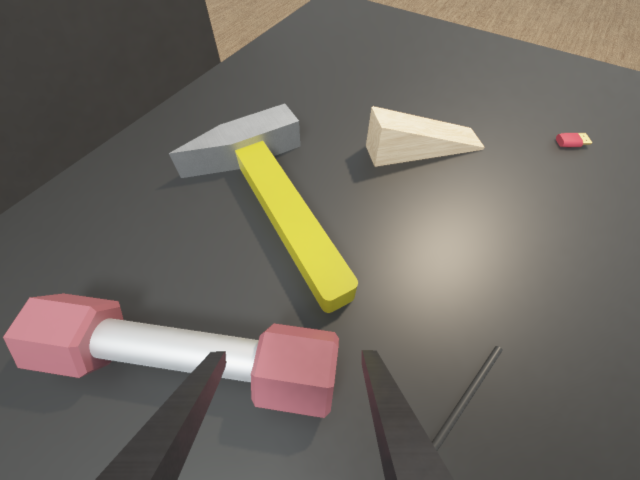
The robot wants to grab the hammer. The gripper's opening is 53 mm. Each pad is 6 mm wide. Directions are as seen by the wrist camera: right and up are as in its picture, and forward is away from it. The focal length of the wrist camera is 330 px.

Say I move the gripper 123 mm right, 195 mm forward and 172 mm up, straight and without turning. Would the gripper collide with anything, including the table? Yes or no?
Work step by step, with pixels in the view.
Path of the gripper's tip: (294, 356) to (435, 111)
Height above the table: 94 mm to 25 mm
After 231 mm, a finger hits the wedge at (387, 131).
Answer: Yes
